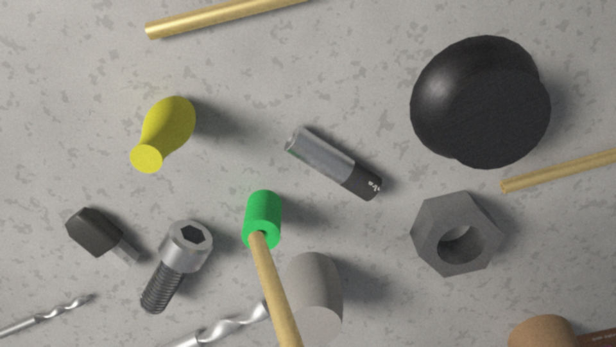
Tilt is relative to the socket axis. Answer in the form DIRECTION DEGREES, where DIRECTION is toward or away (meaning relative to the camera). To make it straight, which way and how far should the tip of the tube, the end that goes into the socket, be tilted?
toward 4

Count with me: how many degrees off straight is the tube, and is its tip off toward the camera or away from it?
4 degrees, away from the camera.

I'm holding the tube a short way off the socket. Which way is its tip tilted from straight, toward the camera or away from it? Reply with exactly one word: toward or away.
away

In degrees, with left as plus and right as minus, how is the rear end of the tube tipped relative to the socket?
-15°

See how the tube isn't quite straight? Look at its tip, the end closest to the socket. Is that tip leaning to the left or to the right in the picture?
Left

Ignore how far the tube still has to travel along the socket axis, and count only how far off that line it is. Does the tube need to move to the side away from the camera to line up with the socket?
Yes

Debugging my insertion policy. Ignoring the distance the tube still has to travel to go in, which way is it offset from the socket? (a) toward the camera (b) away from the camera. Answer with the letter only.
a

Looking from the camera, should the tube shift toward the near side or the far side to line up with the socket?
Far side

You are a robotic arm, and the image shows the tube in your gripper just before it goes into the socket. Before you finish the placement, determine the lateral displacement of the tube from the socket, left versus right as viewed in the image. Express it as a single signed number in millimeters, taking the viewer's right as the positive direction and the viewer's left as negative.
-2 mm

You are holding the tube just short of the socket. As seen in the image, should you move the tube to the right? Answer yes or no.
Yes
